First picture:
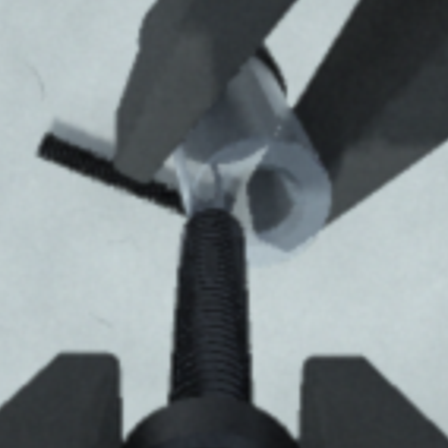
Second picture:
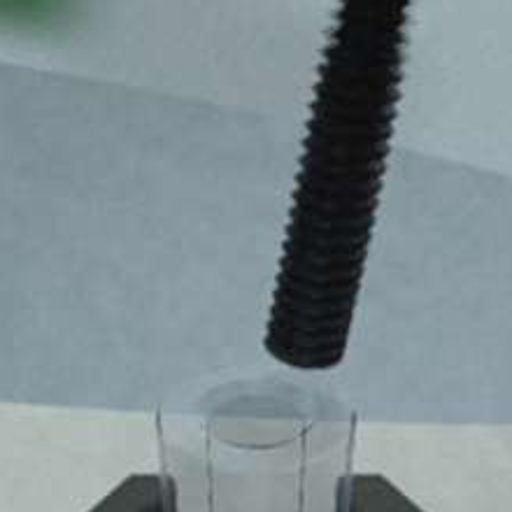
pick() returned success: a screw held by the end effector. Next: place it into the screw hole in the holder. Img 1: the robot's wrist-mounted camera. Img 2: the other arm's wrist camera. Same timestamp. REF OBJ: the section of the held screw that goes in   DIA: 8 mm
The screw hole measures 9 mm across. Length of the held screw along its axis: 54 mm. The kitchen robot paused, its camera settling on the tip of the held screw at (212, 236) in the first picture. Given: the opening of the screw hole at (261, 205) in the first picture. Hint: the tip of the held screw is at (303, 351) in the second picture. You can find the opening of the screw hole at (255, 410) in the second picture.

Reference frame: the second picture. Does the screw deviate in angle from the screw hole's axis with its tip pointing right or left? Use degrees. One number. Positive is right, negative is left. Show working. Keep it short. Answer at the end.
Tip at (303, 351)
30 mm back along its center line: (369, 30)
If it were straight, that would be at (310, 23)
The difference has a component of 59.1 px right
At about 12.16 px/mm, that's 59.1 / 12.16 = 4.9 mm
Its tail end leans asin(4.9 / 30) = 9° that way, so its tip points left
Answer: -9
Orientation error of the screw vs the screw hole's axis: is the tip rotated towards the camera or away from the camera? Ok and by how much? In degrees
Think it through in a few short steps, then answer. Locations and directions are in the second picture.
If it were straight, the screw would be seen about 62° from end-on
It's seen about 63° from end-on
Its tail end leans 63 - 62 = 1° away from the camera, so its tip points towards the camera
Answer: 1° towards
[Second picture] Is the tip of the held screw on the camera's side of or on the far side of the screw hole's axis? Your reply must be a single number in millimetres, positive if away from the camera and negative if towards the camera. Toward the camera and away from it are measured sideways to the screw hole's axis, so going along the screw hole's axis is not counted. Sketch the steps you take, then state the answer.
The second picture: tip at (303, 351), screw hole at (255, 410)
The first picture: tip at (212, 236), screw hole at (261, 205)
Let g be the gap along the axis, d the offset away from the second picture's camera, and s the offset to the right in the second picture
s ≈ 4.3 mm
In the second picture it looks 5.5 mm out along the axis: 0.84 g + 0.54 d - 0.02 s = 5.5
In the first picture it looks -6.8 mm across the axis (right is positive): -0.81 d - 0.59 s = -6.8
Solving: g = 3.3 mm, d = 5.3 mm
Answer: 5.3
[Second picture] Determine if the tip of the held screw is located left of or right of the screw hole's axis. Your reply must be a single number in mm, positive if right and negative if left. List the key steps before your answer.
Tip at (303, 351), screw hole at (255, 410)
Gap along the axis ≈ 3.3 mm
Pushed straight in, it lands at (302, 381)
Its miss has a component of 45.7 px right
Scale that way ≈ 10.74 px/mm
Offset = 45.7 / 10.74 = 4.3 mm
Answer: 4.3
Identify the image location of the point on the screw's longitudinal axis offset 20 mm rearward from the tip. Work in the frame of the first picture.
(211, 313)
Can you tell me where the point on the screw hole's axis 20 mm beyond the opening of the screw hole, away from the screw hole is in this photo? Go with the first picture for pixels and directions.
(293, 289)
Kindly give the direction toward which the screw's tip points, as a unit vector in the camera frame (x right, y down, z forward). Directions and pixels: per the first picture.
[0.01, -0.31, 0.95]
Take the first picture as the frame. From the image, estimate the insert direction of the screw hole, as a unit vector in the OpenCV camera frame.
[-0.13, -0.38, 0.91]
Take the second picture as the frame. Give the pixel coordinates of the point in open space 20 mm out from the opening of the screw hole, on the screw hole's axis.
(255, 195)
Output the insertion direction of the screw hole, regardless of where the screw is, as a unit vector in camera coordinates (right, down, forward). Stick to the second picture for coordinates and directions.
[0.00, 0.92, 0.40]
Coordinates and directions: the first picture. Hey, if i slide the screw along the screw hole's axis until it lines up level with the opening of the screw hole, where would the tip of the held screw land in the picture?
(209, 223)
